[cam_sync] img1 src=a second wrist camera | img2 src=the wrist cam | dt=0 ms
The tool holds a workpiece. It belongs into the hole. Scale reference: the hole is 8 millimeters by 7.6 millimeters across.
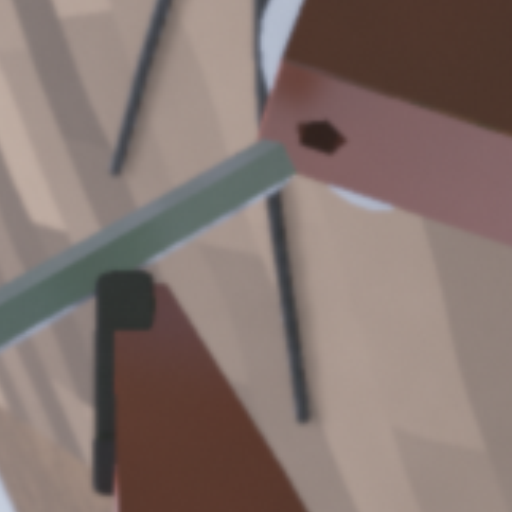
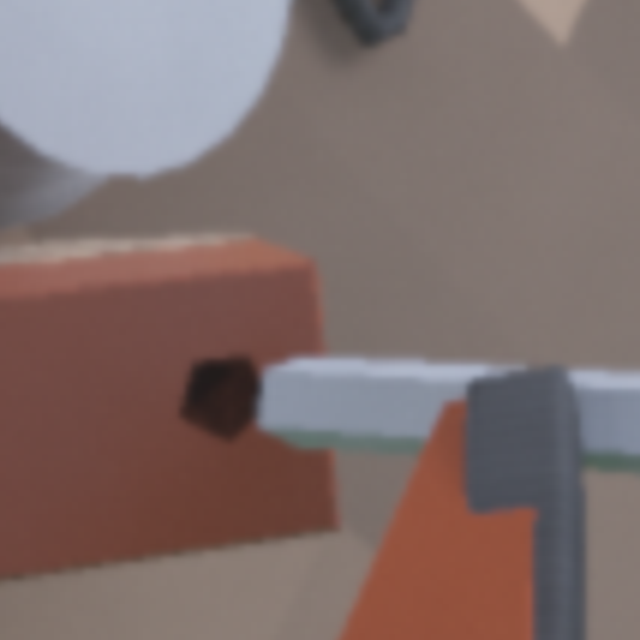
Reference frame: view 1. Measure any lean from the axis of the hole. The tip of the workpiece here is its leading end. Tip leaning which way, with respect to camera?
Away from the camera.
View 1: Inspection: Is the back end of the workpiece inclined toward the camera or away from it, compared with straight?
The back end is inclined 2° toward the camera.
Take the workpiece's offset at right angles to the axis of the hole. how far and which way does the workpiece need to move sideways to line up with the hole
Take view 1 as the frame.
4.7 mm right
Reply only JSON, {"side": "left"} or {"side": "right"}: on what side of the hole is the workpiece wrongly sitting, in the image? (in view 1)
{"side": "left"}
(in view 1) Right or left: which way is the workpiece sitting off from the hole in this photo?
left
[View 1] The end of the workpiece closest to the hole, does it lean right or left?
It leans right.
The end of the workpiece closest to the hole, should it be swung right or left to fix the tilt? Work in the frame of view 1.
It should be swung left.
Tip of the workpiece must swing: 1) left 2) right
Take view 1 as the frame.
1
